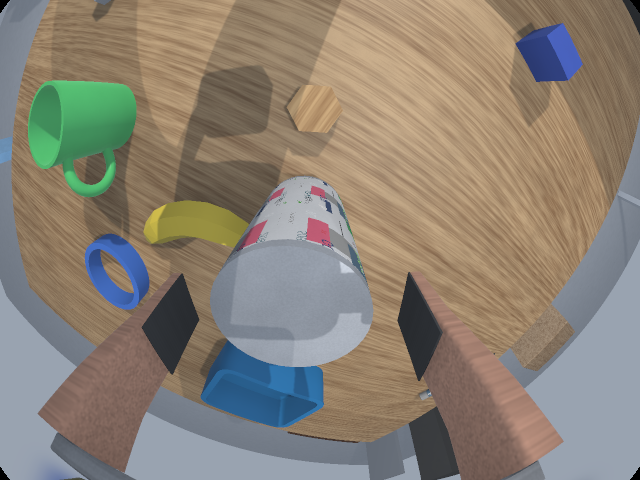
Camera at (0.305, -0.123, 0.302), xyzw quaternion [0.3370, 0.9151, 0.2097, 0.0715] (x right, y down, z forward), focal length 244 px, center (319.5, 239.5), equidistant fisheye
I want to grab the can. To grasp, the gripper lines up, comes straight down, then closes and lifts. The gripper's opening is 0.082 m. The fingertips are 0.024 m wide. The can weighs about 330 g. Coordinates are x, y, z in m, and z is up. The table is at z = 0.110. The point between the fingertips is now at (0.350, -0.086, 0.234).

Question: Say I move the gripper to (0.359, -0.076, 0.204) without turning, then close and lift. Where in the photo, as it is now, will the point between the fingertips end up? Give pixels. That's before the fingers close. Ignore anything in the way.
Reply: (297, 284)

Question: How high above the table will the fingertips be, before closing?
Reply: 0.094 m

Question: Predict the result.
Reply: It's held firmly, and lifts cleanly.

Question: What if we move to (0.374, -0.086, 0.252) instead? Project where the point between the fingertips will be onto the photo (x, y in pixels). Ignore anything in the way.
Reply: (240, 365)

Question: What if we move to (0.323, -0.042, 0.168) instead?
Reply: (378, 252)
